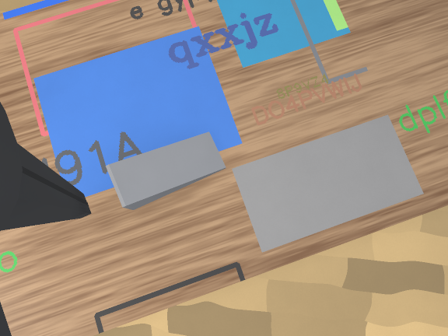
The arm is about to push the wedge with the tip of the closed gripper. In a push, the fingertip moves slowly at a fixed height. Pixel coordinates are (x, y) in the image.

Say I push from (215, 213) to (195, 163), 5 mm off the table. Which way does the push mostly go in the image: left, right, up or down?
up

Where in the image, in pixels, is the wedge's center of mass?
(157, 174)

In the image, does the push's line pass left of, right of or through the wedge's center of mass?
Right of it

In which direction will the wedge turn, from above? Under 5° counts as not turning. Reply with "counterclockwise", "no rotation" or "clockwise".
counterclockwise
